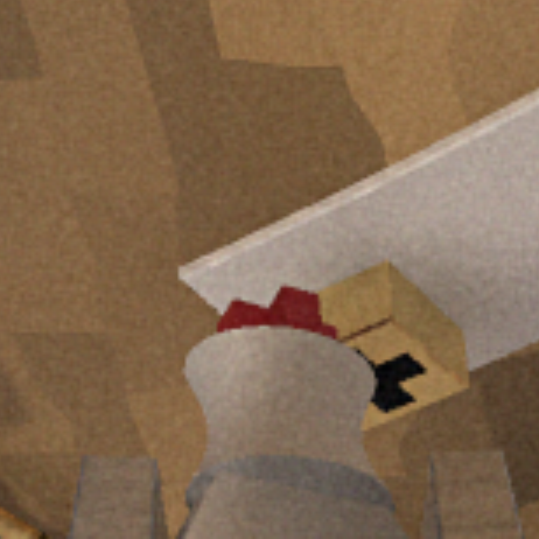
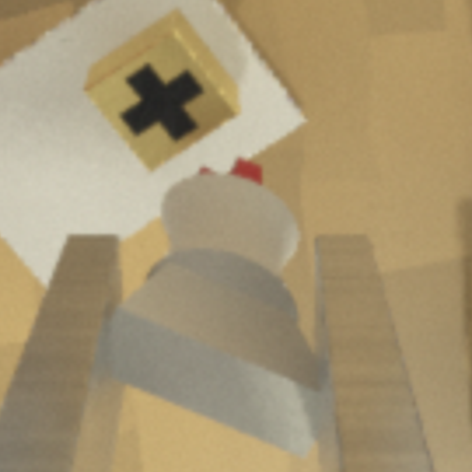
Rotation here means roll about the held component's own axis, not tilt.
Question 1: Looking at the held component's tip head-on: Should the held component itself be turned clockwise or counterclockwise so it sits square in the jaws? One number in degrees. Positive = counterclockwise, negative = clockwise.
-26
